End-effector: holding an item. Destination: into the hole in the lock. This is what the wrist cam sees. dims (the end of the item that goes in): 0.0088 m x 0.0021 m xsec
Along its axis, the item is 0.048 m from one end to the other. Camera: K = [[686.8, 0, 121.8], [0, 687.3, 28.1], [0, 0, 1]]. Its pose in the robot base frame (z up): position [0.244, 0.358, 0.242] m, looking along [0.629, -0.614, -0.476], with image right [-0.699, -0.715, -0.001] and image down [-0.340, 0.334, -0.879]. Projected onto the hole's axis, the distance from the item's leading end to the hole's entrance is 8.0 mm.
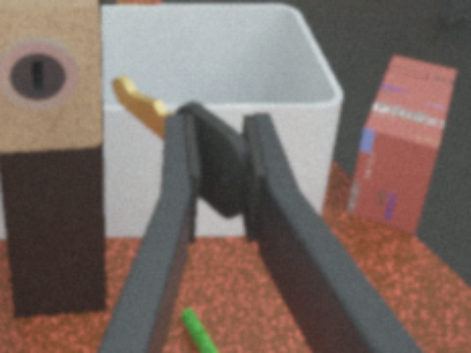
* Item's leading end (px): (114, 82)
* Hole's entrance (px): (37, 77)
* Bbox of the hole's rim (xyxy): [31, 61, 44, 92]
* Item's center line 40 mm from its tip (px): (219, 167)
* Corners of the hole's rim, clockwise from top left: (31, 61), (42, 61), (44, 92), (33, 92)
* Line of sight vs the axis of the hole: 32°
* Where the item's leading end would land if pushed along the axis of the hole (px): (112, 66)
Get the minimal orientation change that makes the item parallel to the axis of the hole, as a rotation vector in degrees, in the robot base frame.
[0, 0, -29]
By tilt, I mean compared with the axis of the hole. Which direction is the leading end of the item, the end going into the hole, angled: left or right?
left
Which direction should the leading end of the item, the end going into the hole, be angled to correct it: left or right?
right
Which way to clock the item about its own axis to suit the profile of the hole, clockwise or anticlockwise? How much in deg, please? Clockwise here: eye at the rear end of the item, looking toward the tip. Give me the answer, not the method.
Clockwise, 1°
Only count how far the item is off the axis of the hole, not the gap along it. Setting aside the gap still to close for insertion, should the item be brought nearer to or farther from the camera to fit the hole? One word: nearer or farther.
farther
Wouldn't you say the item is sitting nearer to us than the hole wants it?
Yes
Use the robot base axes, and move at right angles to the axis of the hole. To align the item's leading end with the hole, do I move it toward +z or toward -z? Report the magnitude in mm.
-z, 2.3 mm
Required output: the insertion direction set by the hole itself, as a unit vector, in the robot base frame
[0.78, -0.63, 0.00]
